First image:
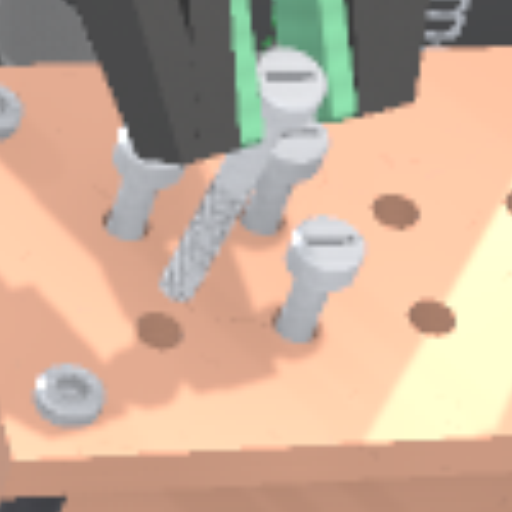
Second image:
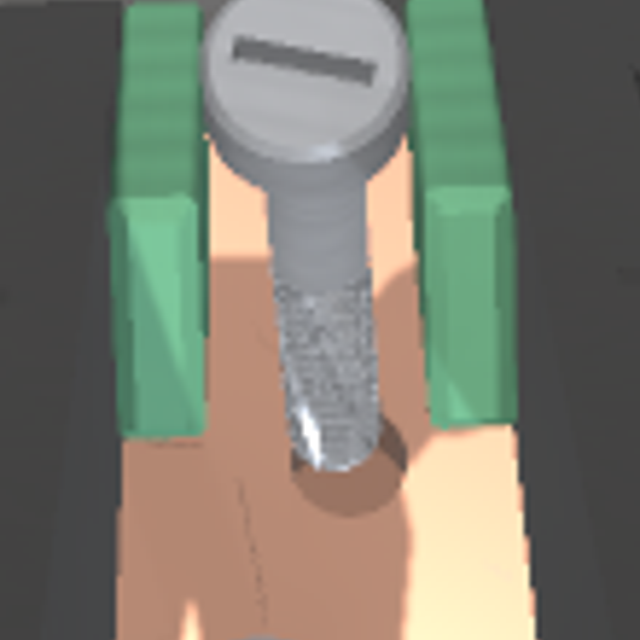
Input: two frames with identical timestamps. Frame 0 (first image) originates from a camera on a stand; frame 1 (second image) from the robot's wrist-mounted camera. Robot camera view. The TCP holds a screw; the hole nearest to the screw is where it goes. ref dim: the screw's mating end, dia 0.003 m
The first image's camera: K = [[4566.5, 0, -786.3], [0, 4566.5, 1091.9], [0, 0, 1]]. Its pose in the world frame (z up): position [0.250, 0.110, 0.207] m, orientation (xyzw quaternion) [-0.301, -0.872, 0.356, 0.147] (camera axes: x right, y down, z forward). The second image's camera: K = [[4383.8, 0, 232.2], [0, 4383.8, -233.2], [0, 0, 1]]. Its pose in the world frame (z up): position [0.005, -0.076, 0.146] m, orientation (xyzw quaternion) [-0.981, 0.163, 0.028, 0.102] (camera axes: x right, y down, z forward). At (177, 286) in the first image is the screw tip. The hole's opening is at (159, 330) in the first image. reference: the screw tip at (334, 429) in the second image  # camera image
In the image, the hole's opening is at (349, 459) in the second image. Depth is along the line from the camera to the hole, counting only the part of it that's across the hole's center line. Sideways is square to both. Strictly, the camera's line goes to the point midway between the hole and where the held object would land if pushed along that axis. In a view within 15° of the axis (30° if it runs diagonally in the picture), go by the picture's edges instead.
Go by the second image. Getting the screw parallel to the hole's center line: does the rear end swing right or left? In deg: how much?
1 deg right

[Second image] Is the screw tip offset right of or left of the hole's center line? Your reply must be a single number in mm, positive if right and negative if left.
0

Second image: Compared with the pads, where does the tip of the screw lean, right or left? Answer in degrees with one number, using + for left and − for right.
-1

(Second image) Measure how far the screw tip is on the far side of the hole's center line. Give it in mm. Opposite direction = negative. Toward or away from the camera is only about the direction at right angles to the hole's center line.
0

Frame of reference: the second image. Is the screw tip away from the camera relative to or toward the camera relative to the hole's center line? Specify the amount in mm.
0 mm

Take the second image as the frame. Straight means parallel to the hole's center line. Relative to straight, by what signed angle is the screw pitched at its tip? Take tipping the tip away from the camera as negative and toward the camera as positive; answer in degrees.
+6°
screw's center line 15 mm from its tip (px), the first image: (241, 167)
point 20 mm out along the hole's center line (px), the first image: (226, 153)
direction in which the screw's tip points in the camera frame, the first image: [-0.13, 0.43, 0.89]
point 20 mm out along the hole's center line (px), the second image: (343, 271)
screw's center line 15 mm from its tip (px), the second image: (318, 230)
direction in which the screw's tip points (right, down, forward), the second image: [0.05, 0.51, 0.86]
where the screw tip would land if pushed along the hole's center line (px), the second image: (336, 468)
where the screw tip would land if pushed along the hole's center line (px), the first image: (162, 326)

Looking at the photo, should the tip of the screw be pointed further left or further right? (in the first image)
It should be pointed further right.

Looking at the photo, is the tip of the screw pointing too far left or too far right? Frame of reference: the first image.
It's pointing too far left.
